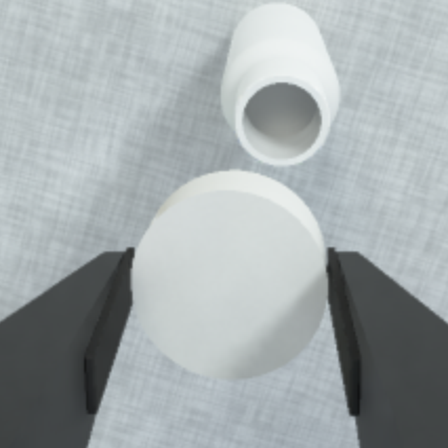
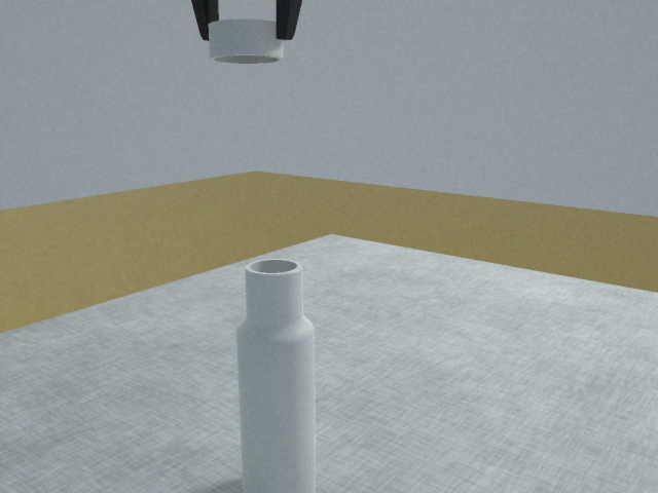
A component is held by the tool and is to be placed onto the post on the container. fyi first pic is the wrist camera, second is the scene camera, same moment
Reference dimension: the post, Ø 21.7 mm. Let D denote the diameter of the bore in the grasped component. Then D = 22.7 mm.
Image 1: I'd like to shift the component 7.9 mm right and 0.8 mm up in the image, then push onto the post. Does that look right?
Not yet. Swing the component's back end 2° right and 5° down in the image, pivoting on its leading end. Then make that move, and guide it straight on.
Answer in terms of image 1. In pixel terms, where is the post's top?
[281, 121]
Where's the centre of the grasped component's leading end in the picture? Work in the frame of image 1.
[234, 258]
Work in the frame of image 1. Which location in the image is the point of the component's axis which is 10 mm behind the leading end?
[229, 282]
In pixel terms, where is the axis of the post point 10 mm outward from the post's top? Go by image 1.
[282, 133]
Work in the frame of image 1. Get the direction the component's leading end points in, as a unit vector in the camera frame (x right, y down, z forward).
[0.08, -0.17, 0.98]
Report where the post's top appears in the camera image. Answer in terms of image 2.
[273, 266]
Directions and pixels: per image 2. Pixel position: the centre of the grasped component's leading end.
[246, 59]
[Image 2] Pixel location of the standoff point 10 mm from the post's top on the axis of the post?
[272, 240]
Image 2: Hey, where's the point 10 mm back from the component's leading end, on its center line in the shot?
[245, 29]
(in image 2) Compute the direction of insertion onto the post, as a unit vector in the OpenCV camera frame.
[0.00, 0.97, 0.25]
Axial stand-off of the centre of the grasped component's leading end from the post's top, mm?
74.8 mm
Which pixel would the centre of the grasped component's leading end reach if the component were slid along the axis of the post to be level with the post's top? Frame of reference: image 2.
[253, 264]
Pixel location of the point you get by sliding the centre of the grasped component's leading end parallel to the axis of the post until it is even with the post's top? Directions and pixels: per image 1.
[246, 124]
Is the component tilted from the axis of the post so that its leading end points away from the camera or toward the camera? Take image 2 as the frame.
toward
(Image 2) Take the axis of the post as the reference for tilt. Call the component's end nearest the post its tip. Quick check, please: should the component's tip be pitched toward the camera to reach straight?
No
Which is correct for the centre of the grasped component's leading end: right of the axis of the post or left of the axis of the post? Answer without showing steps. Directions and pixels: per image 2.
left
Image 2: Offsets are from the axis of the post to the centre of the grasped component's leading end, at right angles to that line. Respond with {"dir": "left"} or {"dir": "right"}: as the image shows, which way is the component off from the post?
{"dir": "left"}
